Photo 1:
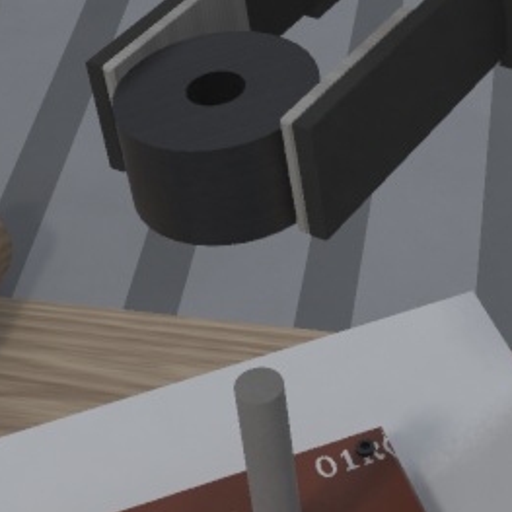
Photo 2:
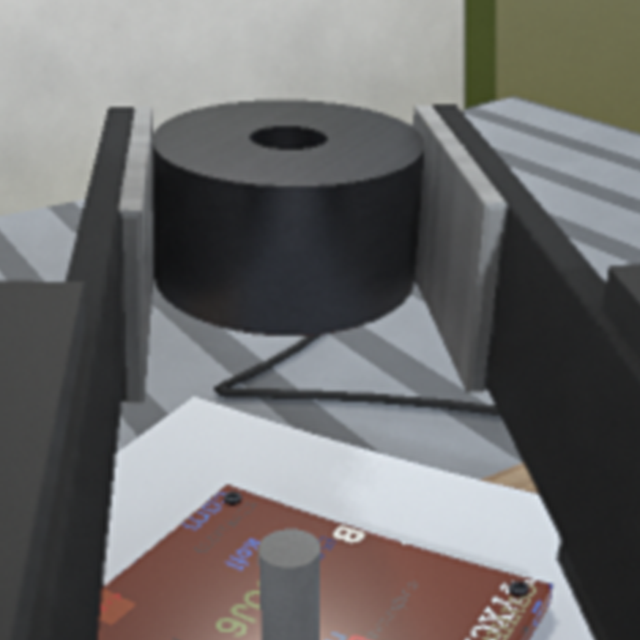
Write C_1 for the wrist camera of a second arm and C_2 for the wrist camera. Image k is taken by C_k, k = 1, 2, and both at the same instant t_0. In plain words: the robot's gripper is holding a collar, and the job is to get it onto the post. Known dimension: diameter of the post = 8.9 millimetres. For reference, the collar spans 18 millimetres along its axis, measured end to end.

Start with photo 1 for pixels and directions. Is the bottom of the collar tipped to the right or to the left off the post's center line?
Right

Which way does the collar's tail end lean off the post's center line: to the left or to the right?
Left

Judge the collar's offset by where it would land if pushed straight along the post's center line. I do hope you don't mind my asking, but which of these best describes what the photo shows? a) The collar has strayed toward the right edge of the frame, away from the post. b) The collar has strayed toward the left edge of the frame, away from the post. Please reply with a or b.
a

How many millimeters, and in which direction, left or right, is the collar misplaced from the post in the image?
0.6 mm, right

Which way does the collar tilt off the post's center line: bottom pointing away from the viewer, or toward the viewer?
Toward

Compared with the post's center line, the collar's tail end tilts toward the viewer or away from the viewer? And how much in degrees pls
Away, 2°
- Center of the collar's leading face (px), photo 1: (233, 181)
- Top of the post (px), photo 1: (258, 385)
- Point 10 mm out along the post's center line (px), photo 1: (253, 344)
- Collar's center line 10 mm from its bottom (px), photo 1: (224, 131)
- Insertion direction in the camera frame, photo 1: [0.08, 0.82, 0.57]
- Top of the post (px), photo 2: (289, 548)
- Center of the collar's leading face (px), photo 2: (284, 275)
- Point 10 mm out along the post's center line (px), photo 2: (288, 495)
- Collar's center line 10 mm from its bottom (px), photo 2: (286, 202)
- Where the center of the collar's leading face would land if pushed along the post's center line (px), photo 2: (289, 551)
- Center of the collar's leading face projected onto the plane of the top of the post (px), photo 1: (262, 382)
